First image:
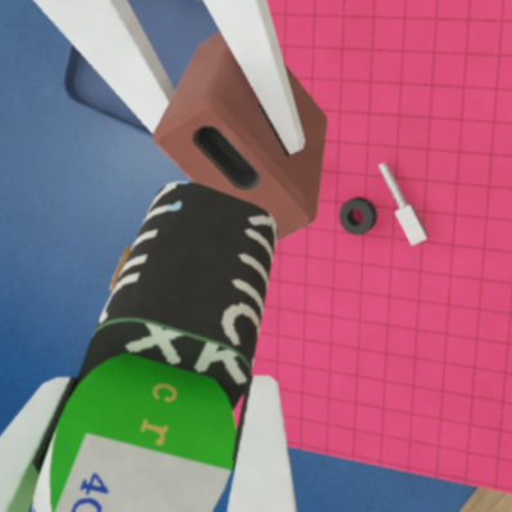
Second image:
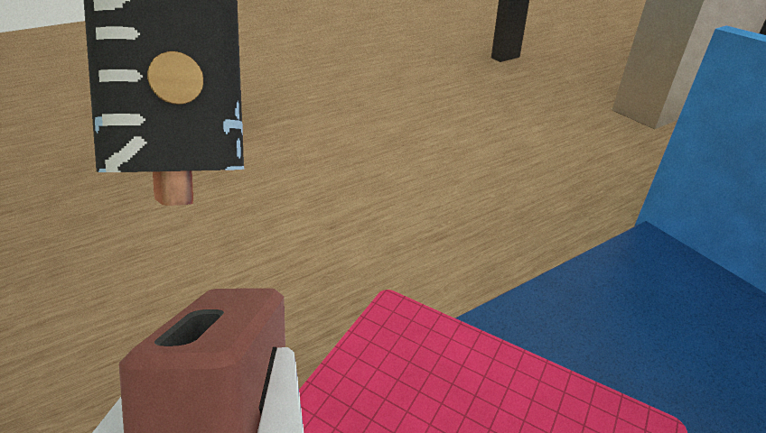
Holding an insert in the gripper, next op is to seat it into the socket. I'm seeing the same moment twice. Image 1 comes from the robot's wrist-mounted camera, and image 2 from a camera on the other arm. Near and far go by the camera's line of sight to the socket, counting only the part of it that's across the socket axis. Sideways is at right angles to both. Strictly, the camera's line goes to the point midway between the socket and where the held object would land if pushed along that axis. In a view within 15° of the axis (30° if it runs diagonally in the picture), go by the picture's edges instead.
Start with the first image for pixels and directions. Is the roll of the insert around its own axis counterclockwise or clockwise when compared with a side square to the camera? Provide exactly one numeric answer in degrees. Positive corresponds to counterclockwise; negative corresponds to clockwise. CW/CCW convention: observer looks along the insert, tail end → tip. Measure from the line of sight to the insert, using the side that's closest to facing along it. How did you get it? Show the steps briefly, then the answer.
Across its tip, its midline runs from (174, 204) to (252, 232)
Square to the camera, that would run from (174, 207) to (253, 230)
So it's rolled about 5° clockwise
Answer: -5

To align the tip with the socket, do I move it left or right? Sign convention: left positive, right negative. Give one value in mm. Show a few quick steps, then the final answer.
Tip at (214, 218), socket at (227, 158)
Gap along the axis ≈ 25.7 mm
Pushed straight in, it lands at (234, 154)
Its miss has a component of 5.8 px right
Scale that way ≈ 4.1 px/mm
Offset = 5.8 / 4.1 = 1.4 mm
Answer: 1.4

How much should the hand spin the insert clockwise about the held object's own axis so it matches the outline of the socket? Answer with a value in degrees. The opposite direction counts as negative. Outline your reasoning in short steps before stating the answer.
Across its tip, its midline runs from (174, 204) to (252, 232)
Matched to the socket, that would run from (186, 191) to (240, 244)
So it's rolled about 31° counterclockwise
Answer: 31

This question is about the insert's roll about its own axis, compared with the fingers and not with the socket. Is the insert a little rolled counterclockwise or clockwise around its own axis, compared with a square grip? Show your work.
Across its tip, its midline runs from (174, 204) to (252, 232)
Square in the fingers, that would run from (174, 219) to (254, 218)
So it's rolled about 27° clockwise
Answer: clockwise

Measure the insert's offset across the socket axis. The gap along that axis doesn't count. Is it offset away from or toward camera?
Toward
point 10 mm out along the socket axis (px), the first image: (219, 182)
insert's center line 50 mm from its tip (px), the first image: (152, 417)
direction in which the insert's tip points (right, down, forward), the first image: [0.00, -0.59, 0.81]
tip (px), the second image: (172, 201)
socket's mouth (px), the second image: (192, 325)
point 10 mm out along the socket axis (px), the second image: (189, 278)
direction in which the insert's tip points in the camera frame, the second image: [0.01, 0.99, 0.11]
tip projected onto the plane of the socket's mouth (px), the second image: (180, 325)

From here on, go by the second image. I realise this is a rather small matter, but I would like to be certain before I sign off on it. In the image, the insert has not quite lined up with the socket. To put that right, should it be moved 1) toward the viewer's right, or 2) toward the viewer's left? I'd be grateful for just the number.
1

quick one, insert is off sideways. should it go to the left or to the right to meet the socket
to the right
